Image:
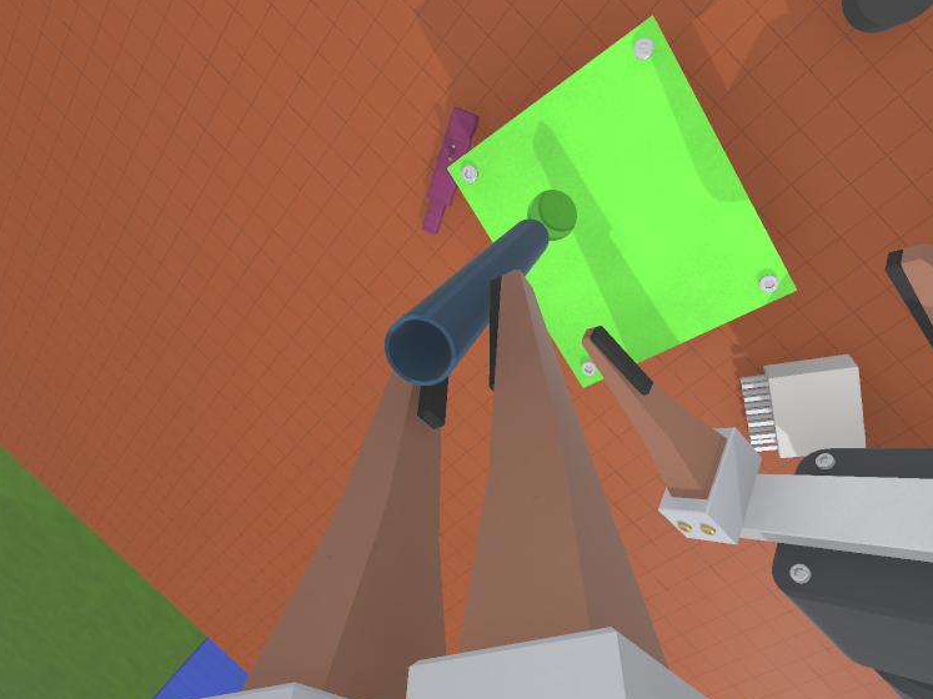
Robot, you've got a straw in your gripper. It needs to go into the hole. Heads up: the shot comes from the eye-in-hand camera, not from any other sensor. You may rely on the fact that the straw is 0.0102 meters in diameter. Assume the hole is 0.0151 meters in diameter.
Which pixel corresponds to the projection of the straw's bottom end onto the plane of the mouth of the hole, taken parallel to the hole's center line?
(548, 222)

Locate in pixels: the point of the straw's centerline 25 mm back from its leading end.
(509, 259)

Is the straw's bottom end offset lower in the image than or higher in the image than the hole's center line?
lower

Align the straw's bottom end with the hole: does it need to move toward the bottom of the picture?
no

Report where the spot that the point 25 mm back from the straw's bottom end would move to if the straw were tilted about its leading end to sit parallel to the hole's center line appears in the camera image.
(505, 259)

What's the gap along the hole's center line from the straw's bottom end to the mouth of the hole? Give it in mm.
Can't tell exactly from nearly end-on: roughly 24 to 42 mm. A side view would settle it.

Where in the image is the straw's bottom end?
(529, 238)

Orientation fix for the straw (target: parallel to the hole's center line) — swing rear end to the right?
no

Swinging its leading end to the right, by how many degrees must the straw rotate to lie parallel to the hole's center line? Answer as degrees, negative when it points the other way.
2

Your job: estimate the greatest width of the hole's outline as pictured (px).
51

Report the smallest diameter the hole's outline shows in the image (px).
49

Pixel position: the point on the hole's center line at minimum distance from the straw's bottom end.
(533, 230)

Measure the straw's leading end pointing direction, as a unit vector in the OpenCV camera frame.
[0.26, -0.37, 0.89]

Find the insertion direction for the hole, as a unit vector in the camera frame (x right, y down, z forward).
[0.29, -0.36, 0.89]
